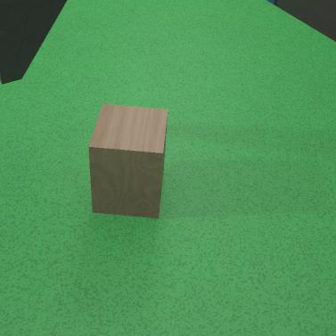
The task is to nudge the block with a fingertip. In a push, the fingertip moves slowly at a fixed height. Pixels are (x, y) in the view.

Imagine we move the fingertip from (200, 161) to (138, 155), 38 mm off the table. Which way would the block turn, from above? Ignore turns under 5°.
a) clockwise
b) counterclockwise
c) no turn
a
